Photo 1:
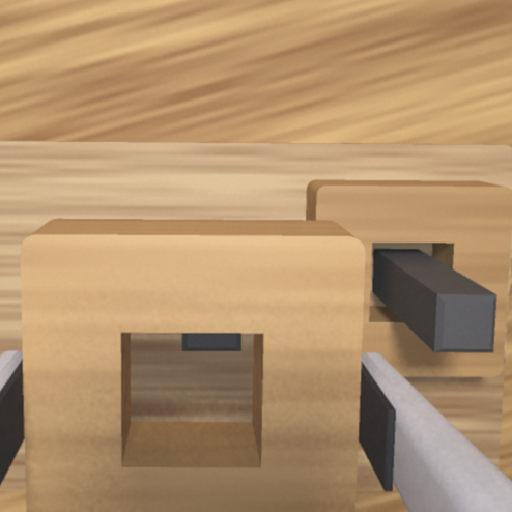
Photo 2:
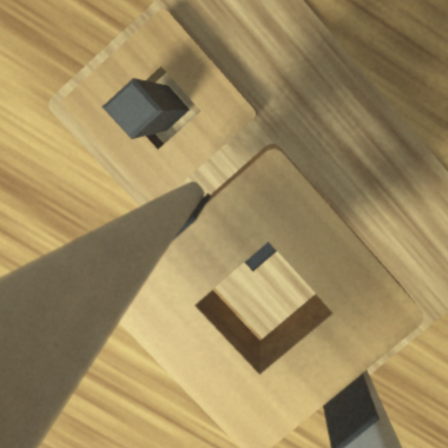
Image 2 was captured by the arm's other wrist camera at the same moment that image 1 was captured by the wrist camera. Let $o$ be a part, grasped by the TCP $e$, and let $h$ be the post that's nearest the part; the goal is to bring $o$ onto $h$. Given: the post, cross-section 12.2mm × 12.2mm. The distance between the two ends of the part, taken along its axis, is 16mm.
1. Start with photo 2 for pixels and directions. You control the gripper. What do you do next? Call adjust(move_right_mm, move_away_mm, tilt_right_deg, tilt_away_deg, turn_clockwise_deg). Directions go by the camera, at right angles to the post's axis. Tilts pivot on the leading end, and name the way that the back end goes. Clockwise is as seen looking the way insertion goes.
adjust(-2.8, -2.9, 0, 0, 0)
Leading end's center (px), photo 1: (191, 363)
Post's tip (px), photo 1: (212, 324)
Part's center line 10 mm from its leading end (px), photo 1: (191, 386)
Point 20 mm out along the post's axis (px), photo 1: (215, 358)
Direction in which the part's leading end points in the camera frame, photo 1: [-0.01, -0.12, 0.99]
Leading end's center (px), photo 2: (263, 282)
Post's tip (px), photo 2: (254, 244)
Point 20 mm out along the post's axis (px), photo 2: (252, 267)
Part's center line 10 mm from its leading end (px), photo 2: (263, 298)
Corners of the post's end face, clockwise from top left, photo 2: (230, 243), (256, 221), (278, 246), (253, 267)
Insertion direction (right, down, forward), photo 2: [-0.01, -0.12, 0.99]
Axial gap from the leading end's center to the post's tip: 22 mm
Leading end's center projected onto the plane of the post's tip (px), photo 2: (264, 254)
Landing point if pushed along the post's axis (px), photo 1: (191, 324)

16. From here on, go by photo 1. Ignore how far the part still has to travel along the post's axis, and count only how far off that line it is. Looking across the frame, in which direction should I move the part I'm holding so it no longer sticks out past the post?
To the right.

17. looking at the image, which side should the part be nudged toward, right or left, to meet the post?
right
